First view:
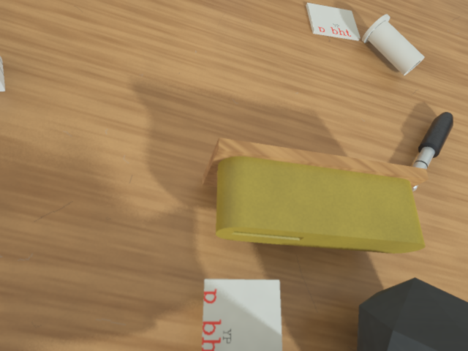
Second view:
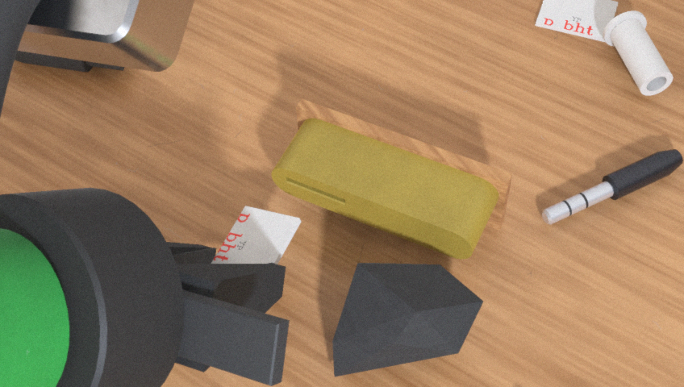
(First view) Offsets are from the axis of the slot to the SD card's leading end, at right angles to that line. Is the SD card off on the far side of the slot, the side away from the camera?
No

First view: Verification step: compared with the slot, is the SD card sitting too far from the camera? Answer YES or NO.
NO

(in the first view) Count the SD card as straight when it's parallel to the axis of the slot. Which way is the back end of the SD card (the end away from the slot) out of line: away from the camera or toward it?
Away from the camera

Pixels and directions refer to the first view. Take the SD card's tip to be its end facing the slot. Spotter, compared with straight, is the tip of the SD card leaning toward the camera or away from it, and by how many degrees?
Toward the camera, 3°

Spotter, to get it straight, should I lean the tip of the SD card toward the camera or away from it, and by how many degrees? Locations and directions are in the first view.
Away from the camera, 3°

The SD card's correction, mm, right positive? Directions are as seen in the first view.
9.1 mm

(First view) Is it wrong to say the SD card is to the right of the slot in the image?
Yes
